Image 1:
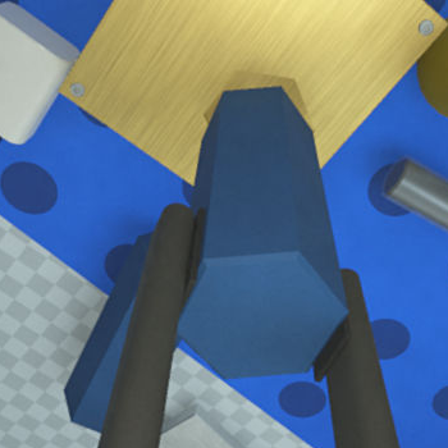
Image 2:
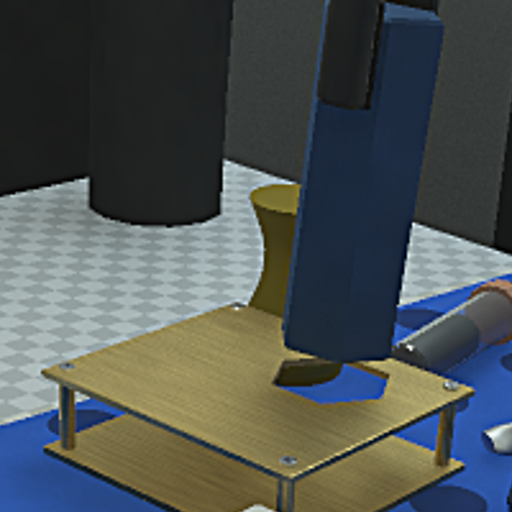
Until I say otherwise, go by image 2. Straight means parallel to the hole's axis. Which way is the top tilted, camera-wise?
Away from the camera.
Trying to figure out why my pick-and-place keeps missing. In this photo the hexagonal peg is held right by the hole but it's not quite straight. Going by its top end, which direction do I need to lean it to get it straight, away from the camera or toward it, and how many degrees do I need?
Toward the camera, 4.1°
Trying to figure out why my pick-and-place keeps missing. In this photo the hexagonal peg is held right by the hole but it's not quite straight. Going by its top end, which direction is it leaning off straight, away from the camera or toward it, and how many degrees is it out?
Away from the camera, 4.1°
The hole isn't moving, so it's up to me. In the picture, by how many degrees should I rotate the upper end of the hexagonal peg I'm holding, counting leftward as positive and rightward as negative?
3.7°
